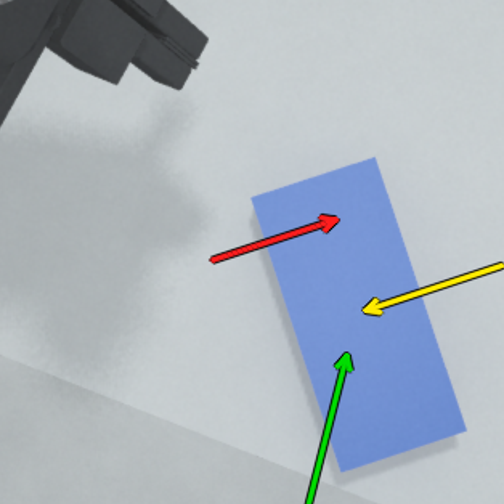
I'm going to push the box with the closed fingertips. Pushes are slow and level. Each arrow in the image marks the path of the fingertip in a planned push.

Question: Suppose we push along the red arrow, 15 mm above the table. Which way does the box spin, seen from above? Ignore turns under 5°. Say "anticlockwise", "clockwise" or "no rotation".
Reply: clockwise
